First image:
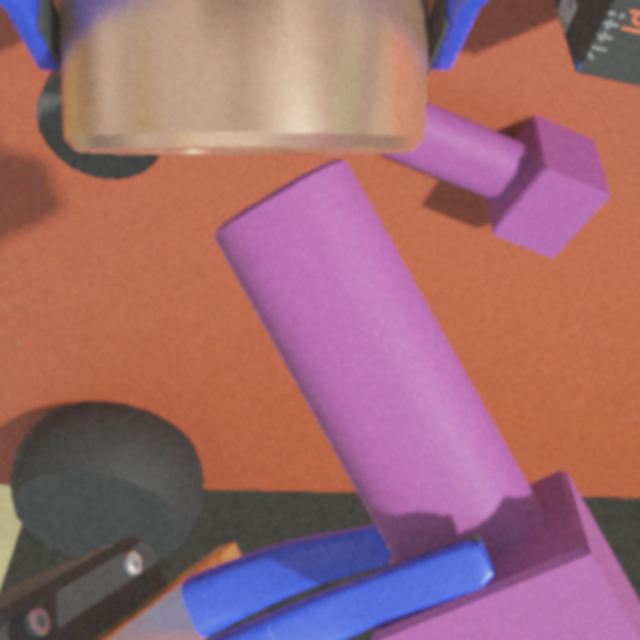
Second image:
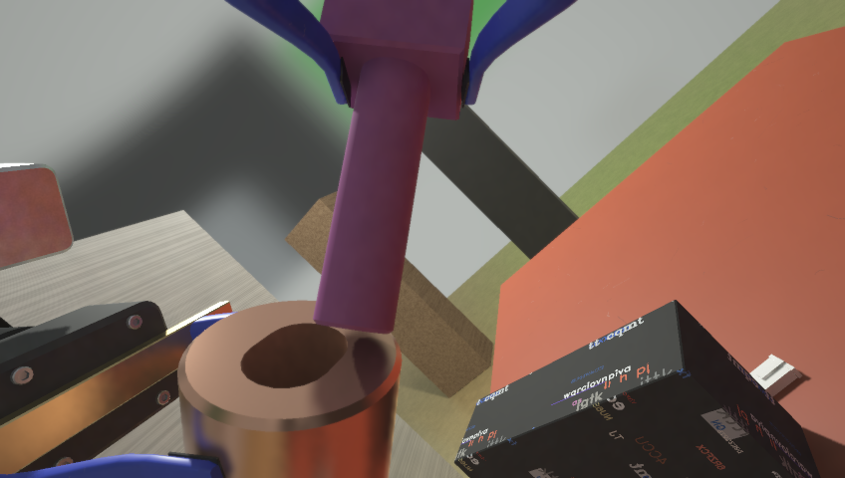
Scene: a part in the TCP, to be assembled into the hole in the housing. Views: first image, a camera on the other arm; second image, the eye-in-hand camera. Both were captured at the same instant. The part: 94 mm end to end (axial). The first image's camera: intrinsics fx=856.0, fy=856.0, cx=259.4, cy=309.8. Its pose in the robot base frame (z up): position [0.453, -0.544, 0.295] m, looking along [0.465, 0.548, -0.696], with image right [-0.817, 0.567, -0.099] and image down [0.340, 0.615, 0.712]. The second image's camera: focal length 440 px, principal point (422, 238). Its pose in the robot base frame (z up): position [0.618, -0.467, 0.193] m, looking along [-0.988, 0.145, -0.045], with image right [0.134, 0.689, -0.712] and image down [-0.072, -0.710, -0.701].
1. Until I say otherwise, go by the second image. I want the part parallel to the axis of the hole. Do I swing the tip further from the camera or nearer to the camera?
further
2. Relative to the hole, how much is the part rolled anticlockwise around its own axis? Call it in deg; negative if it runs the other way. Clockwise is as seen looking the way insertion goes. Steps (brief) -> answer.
Across its tip, its midline runs from (321, 323) to (387, 333)
Matched to the hole, that would run from (324, 324) to (385, 333)
So it's rolled about 14° anticlockwise
Answer: 14
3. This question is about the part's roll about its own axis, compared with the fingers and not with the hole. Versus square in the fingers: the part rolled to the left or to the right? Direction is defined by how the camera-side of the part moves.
left
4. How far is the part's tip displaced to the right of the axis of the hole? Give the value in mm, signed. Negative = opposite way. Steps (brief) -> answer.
Tip at (354, 328), hole at (297, 351)
Gap along the axis ≈ 6.6 mm
Pushed straight in, it lands at (352, 352)
Its miss has a component of 55.5 px to the right
Scale that way ≈ 4.2 px/mm
Offset = 55.5 / 4.2 = 13.2 mm
Answer: 13.2
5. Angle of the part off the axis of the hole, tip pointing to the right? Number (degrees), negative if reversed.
-8
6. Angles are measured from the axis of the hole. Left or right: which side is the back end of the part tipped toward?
Right
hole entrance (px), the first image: (234, 152)
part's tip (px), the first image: (277, 195)
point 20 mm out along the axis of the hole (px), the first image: (235, 286)
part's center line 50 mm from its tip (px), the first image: (428, 463)
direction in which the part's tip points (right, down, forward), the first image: [-0.49, -0.87, -0.01]
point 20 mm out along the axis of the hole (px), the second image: (298, 276)
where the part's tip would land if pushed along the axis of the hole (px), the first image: (277, 153)
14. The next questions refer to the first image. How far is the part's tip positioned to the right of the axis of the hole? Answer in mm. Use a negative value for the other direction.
6.6
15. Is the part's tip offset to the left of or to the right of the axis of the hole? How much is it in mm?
right, 6.6 mm
